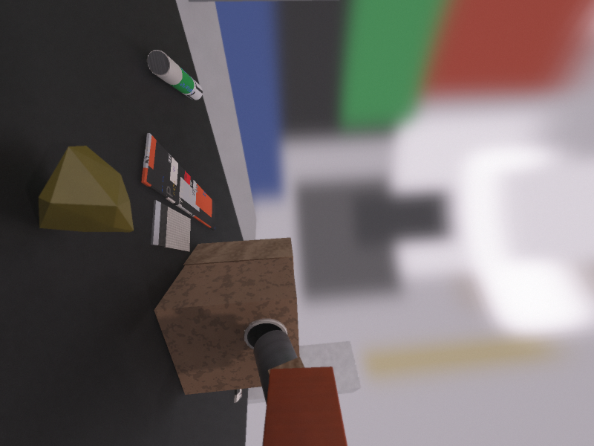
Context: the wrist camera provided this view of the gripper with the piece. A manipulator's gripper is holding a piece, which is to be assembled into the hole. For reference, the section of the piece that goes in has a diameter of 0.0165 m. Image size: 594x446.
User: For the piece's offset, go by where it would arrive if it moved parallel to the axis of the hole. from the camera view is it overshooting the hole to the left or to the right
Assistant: to the right
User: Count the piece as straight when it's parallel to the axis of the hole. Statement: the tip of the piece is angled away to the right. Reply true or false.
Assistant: false
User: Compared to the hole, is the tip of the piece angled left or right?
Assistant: Left.
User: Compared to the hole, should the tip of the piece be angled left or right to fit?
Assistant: Right.
